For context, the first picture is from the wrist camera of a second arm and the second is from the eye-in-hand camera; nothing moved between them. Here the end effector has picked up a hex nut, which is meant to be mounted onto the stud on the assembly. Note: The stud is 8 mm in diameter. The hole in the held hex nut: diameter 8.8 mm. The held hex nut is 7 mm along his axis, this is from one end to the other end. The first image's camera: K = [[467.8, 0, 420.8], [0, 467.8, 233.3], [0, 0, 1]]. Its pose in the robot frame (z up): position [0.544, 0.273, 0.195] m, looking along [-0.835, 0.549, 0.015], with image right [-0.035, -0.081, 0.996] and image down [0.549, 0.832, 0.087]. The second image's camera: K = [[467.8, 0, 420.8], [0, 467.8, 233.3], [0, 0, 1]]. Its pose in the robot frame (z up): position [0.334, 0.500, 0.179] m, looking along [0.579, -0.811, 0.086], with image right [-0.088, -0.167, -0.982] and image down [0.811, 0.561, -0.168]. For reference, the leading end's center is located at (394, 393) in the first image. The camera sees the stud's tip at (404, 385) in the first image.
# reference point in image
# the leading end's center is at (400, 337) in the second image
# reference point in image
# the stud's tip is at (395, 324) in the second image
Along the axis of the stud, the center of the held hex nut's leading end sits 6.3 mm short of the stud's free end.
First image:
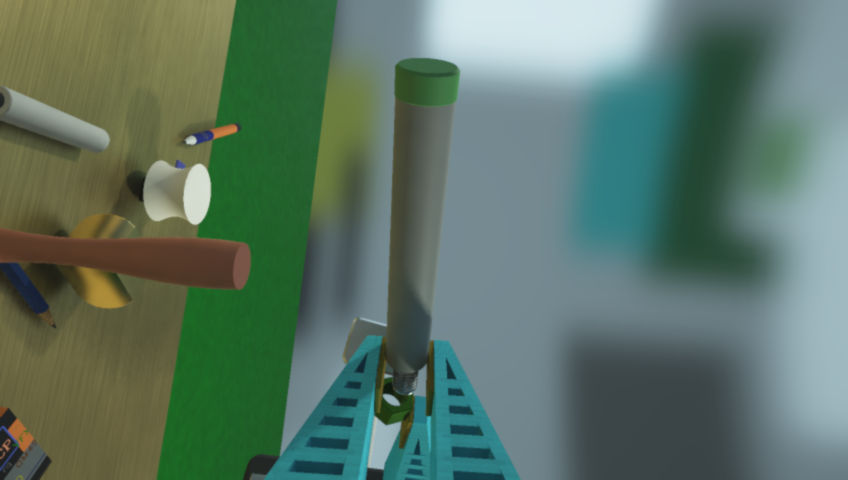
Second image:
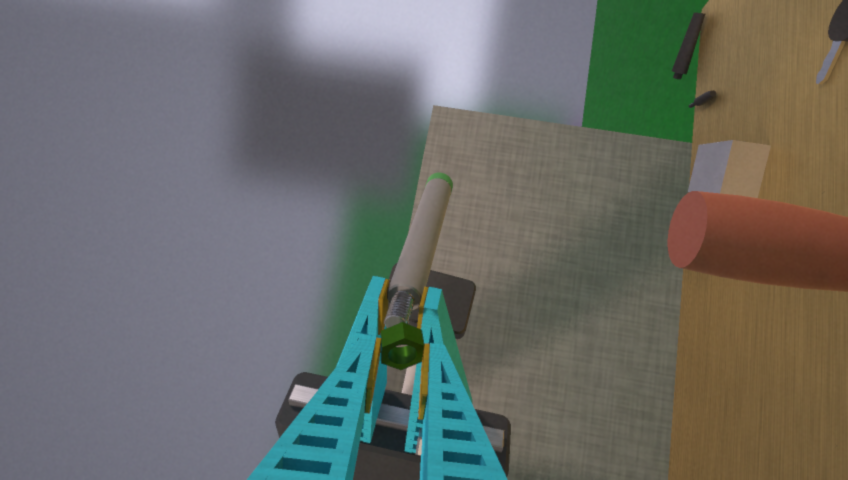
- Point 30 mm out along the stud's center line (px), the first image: (400, 441)
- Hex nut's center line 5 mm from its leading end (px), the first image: (389, 402)
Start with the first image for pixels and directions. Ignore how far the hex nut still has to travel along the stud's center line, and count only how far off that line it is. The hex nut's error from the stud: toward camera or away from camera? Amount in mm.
Away from camera, 1.5 mm.
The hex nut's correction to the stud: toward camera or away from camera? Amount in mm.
Toward camera, 1.5 mm.
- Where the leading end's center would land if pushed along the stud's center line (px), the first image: (395, 380)
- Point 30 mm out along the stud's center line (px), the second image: (371, 402)
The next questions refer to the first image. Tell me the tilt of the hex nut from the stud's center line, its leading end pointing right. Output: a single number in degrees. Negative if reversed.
17
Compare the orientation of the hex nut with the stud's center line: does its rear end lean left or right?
Left
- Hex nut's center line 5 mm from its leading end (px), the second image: (402, 350)
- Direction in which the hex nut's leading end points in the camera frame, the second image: [-0.12, -0.58, 0.80]
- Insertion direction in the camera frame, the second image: [0.18, -0.56, 0.81]
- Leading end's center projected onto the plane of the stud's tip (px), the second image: (404, 323)
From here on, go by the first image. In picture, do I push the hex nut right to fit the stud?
Yes
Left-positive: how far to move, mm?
-3.0 mm
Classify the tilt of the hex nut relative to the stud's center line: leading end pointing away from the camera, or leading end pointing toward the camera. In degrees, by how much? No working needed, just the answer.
0°
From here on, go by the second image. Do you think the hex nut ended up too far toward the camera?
Yes
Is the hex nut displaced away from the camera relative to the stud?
No
